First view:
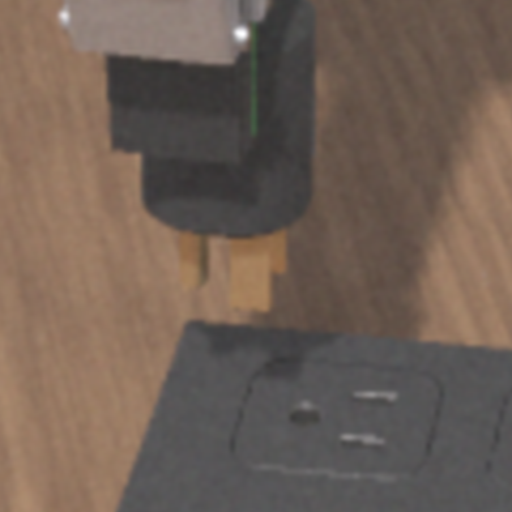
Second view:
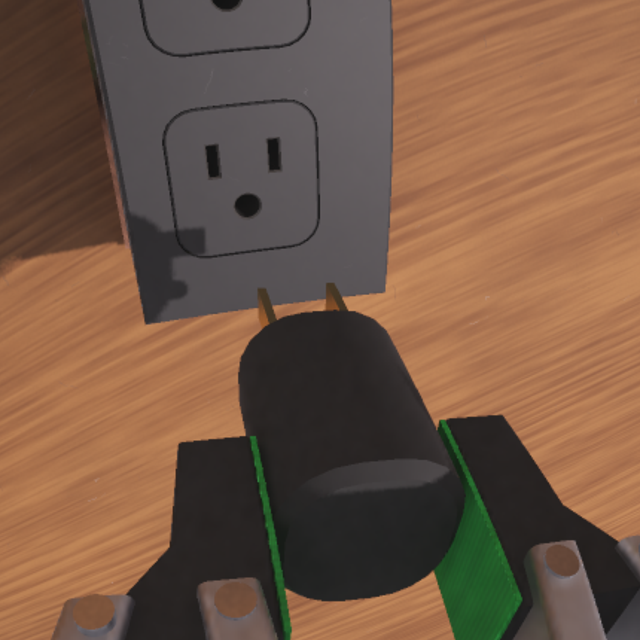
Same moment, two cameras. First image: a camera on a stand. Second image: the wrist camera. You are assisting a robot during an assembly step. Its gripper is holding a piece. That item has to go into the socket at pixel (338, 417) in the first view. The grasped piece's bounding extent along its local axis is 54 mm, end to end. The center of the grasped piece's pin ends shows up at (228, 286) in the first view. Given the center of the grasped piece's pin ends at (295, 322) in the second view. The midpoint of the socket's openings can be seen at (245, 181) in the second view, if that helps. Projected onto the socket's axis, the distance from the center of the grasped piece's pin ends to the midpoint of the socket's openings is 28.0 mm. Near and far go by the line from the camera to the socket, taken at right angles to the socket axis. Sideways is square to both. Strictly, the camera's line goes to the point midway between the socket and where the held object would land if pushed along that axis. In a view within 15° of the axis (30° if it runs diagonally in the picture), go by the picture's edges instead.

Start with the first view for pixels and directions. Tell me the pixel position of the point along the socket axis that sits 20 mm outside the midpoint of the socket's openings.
(337, 326)
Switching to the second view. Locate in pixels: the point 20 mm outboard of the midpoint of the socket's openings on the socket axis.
(270, 218)
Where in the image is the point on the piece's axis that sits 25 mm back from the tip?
(326, 406)
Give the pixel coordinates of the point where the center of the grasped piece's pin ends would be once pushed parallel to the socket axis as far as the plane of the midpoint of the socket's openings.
(260, 255)
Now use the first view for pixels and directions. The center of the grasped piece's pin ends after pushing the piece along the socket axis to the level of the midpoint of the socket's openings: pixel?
(233, 415)
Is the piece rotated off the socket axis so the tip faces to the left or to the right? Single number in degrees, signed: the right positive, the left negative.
-1.6
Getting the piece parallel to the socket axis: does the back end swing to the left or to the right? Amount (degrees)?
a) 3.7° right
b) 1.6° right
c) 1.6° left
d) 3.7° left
c
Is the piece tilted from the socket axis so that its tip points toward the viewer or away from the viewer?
Toward
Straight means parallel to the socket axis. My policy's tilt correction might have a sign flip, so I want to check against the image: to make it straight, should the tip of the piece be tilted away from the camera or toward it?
The tip should be tilted away from the camera.
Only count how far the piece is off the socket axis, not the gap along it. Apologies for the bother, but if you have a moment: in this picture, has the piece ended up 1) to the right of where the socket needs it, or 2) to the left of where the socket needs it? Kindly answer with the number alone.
2
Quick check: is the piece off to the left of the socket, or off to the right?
It's off to the left.
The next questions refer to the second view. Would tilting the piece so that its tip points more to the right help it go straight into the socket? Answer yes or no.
no
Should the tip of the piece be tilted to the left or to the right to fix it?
The tip should be tilted to the left.
